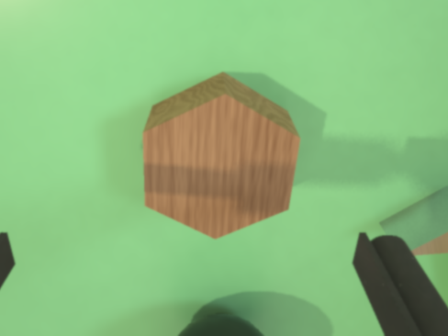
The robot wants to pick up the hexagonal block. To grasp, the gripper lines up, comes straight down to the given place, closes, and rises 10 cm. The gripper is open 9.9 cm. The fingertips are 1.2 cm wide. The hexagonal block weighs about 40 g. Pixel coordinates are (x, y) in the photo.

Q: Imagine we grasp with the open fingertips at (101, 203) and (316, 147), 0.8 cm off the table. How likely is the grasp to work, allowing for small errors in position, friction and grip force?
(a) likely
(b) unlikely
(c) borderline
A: c
